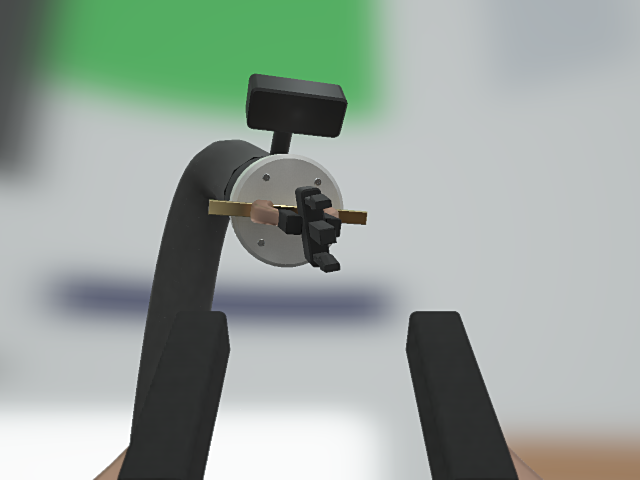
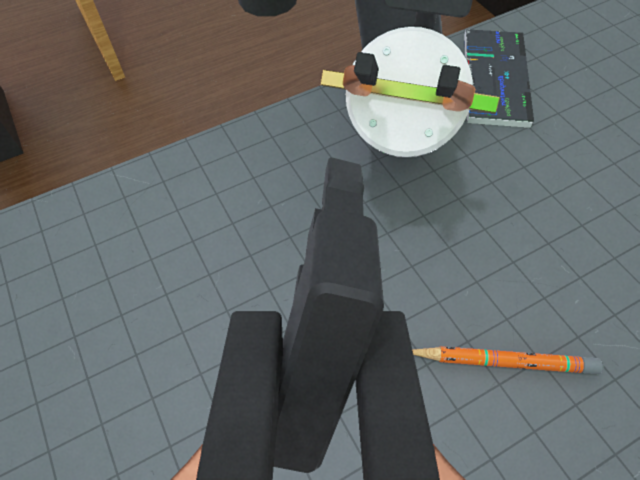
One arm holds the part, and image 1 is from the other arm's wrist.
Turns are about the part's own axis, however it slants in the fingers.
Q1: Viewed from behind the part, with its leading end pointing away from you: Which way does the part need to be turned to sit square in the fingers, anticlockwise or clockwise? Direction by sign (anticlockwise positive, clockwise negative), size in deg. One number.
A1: 13.5
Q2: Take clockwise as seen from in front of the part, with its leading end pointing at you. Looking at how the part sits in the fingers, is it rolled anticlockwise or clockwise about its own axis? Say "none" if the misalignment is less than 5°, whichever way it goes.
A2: Anticlockwise
